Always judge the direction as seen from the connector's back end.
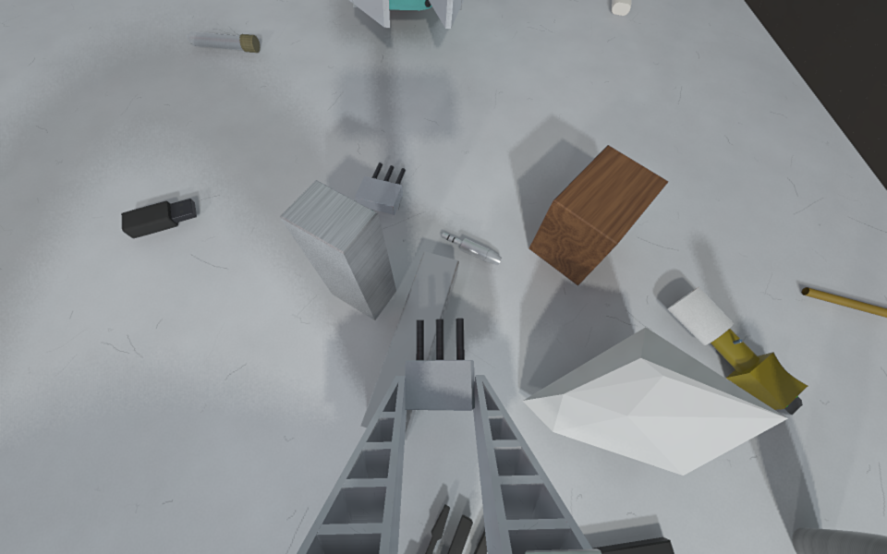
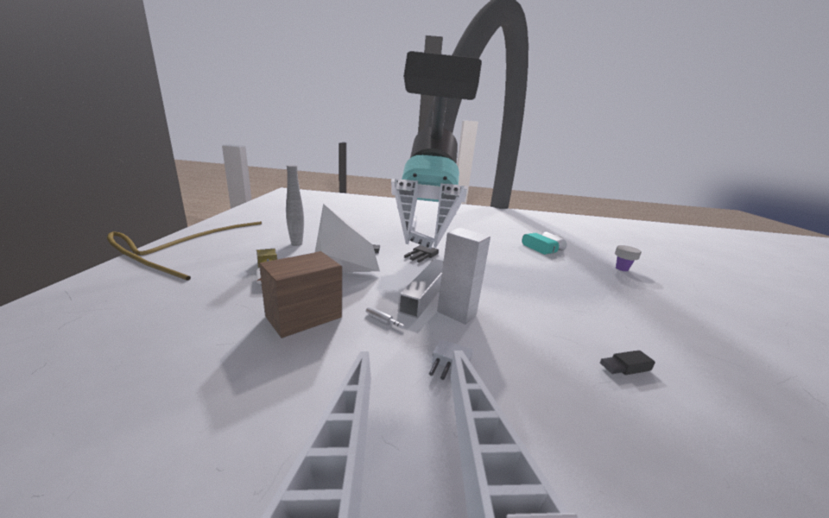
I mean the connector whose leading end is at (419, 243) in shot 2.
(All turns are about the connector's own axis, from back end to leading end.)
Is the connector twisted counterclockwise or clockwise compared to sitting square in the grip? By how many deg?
Counterclockwise, 14°
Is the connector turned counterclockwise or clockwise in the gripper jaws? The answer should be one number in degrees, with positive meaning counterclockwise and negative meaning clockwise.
14
